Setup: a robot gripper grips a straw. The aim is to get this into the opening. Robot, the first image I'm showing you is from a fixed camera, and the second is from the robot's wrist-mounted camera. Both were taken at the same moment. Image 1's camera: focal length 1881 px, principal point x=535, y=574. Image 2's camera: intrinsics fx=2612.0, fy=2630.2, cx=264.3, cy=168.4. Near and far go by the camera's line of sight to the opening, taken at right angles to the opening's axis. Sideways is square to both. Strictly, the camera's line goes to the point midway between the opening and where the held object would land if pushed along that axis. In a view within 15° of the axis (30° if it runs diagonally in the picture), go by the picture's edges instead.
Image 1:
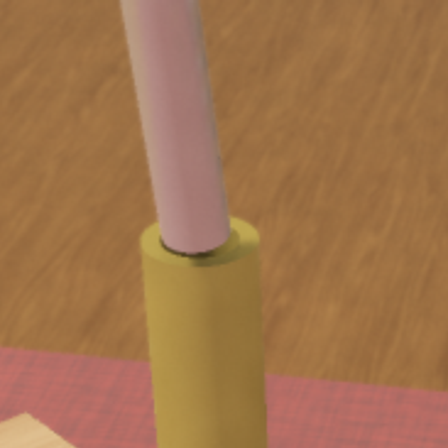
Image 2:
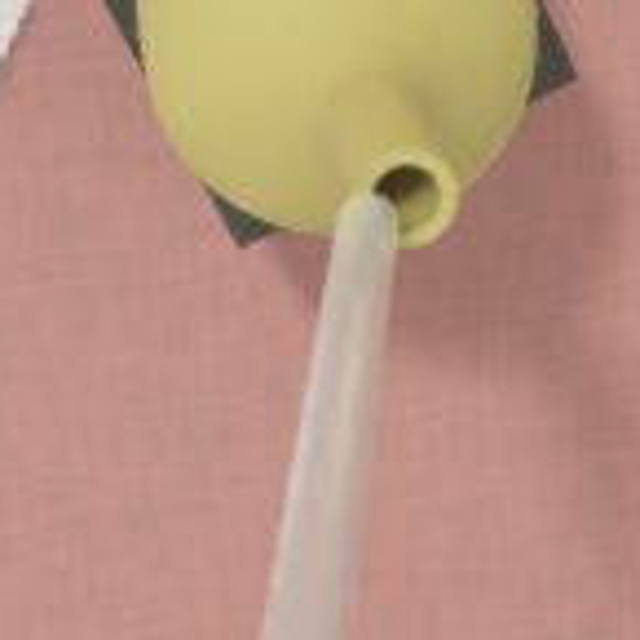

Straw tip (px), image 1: x=196, y=231
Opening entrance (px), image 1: x=200, y=239
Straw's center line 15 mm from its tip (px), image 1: x=176, y=102
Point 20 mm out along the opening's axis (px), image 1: x=188, y=53
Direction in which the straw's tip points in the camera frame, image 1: [0.00, 0.68, 0.73]
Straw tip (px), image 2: x=368, y=222
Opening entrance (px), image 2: x=405, y=198
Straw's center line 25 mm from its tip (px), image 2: x=355, y=303
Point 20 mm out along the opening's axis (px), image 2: x=431, y=261
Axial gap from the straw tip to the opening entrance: 0.0034 m
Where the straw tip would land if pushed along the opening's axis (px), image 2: x=364, y=212
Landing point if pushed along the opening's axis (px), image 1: x=198, y=262

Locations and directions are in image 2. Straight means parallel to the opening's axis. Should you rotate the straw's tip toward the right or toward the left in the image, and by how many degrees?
Toward the left, 9.4°

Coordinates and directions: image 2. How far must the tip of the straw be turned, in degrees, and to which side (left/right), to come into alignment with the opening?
9.4 degrees, left

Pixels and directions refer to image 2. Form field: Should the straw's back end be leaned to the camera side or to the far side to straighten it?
The back end should be leaned 4.1° to the far side.

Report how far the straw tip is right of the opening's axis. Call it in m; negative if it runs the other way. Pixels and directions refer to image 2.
-0.0050

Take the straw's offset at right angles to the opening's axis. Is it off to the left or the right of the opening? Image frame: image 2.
left

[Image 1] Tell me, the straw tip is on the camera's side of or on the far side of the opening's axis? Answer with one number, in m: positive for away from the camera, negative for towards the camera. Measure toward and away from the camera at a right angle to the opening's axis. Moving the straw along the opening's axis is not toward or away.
-0.0050

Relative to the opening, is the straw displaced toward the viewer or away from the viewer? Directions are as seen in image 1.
Toward the viewer

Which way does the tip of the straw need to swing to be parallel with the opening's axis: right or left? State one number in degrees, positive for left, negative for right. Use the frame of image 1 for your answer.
4.2

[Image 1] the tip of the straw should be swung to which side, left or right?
left
